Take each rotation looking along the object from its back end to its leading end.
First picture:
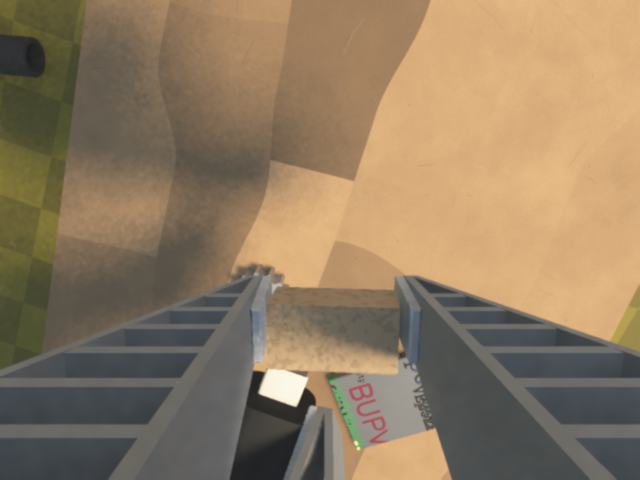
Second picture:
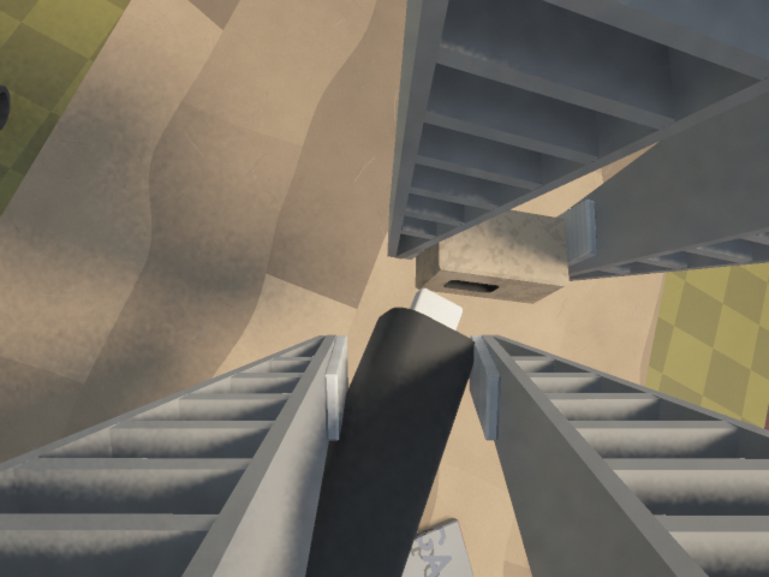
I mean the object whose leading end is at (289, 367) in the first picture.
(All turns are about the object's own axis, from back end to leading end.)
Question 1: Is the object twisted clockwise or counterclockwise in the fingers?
Clockwise

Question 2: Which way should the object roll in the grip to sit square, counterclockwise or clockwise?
Counterclockwise
